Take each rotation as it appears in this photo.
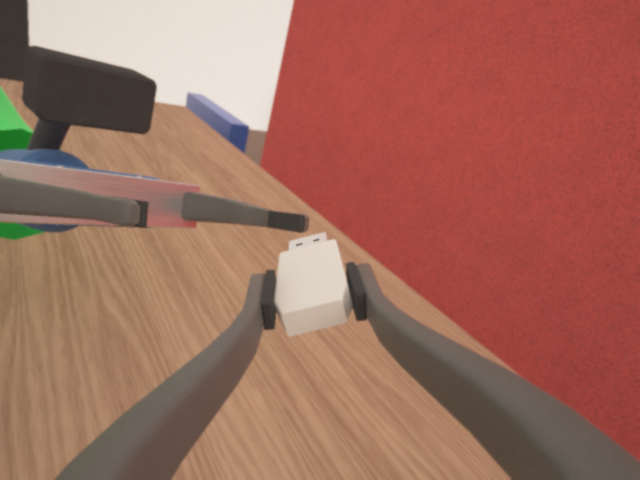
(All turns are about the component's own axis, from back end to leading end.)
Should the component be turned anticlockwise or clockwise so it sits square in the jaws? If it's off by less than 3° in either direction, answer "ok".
Clockwise
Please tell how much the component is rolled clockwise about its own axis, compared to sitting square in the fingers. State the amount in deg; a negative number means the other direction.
-10
